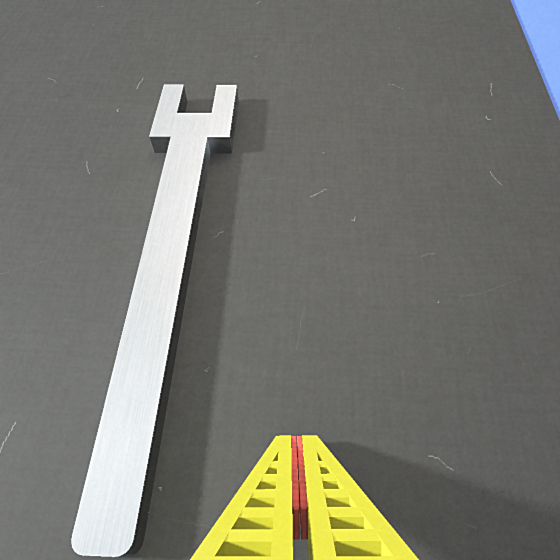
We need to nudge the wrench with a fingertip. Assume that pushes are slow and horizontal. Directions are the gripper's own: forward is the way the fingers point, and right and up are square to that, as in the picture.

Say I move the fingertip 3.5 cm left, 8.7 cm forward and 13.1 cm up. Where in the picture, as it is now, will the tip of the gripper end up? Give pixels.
[216, 109]

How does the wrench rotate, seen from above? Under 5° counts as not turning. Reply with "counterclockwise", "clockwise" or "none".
counterclockwise

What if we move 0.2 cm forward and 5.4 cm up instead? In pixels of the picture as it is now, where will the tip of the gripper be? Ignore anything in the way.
[294, 265]

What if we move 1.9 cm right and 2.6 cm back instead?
[380, 491]
